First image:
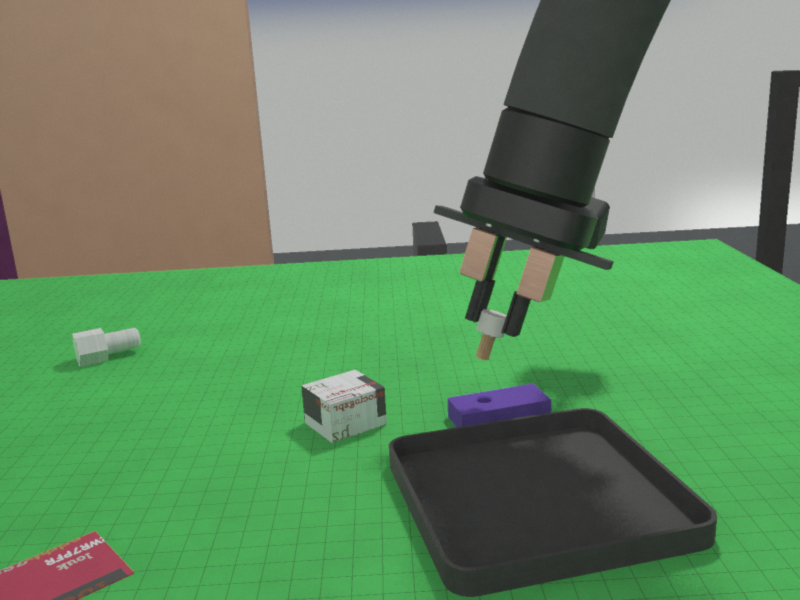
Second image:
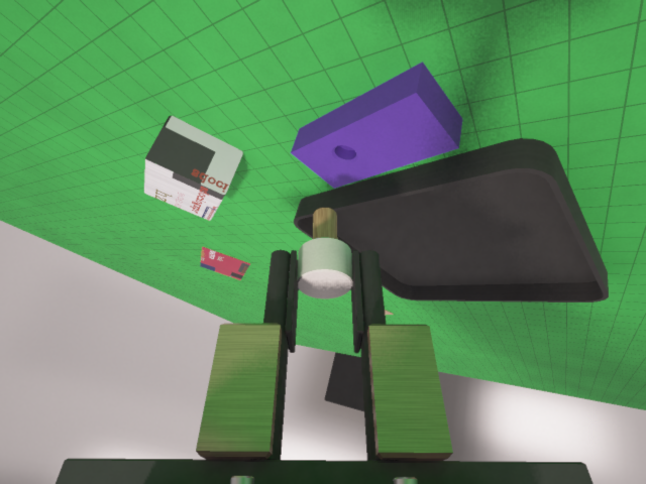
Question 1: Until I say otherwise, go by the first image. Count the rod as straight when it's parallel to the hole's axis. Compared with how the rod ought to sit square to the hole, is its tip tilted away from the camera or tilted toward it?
Toward it
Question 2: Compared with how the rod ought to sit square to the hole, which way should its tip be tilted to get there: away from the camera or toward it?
Away from the camera
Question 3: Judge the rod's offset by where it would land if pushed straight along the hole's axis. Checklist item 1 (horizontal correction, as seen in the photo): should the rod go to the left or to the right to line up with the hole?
Right
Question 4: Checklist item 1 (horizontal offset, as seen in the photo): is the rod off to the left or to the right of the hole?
Left
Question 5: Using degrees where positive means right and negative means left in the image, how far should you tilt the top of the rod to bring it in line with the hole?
-18°
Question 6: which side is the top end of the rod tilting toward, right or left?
right
